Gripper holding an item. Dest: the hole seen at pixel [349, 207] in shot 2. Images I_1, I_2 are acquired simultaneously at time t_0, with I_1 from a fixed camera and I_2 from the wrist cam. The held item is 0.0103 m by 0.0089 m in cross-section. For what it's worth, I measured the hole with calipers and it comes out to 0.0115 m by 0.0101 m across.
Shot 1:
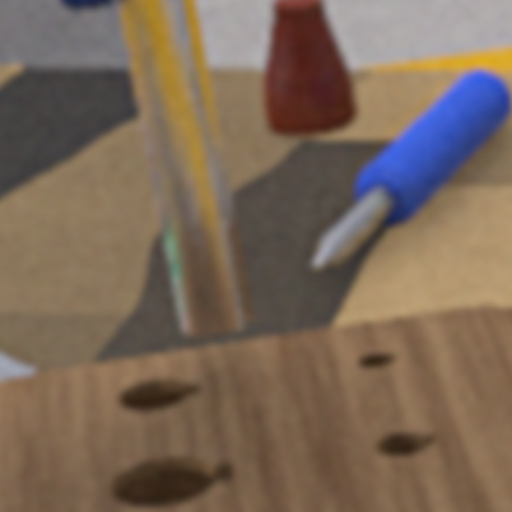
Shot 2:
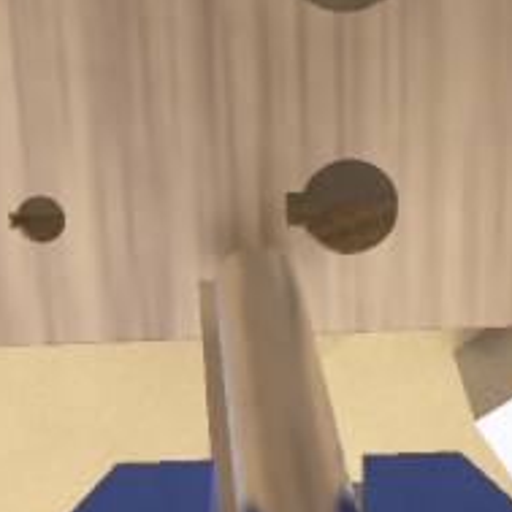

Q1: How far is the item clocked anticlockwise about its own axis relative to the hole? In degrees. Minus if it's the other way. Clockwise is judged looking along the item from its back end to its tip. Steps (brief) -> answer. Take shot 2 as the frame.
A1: Across its tip, its midline runs from [205, 290] to [307, 284]
Matched to the hole, that would run from [205, 290] to [307, 284]
So it's rolled about 0°
Answer: 0

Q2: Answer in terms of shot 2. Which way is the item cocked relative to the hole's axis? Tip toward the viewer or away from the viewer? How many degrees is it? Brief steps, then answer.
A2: If it were straight, the item would be seen about 20° from end-on
It's seen about 19° from end-on
Its back end leans 20 - 19 = 1° toward the viewer, so its tip points away from the viewer
Answer: 1° away

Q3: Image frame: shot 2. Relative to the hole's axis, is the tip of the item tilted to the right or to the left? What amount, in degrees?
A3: 2° left

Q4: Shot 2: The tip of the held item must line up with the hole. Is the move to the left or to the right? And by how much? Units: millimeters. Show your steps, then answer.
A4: Tip at [256, 287], hole at [349, 207]
Gap along the axis ≈ 6.5 mm
Pushed straight in, it lands at [255, 266]
Its miss has a component of 100.3 px to the left
Scale that way ≈ 9.74 px/mm
Offset = 100.3 / 9.74 = 10.3 mm
Answer: 10.3 mm right

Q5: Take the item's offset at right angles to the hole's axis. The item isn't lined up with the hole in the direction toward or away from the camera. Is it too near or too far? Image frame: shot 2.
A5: Too far
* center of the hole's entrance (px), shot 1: [153, 395]
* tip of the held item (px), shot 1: [213, 325]
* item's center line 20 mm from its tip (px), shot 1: [188, 196]
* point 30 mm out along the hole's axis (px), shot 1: [122, 196]
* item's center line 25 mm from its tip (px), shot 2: [272, 380]
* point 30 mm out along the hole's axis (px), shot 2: [372, 309]
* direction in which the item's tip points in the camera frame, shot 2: [-0.05, -0.40, 0.92]
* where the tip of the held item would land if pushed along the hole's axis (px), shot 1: [219, 366]

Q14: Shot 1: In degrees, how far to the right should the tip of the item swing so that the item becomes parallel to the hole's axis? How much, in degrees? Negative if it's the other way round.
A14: -2

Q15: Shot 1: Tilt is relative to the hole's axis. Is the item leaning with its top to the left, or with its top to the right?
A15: Top to the left

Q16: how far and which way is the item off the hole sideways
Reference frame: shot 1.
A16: 9.8 mm right
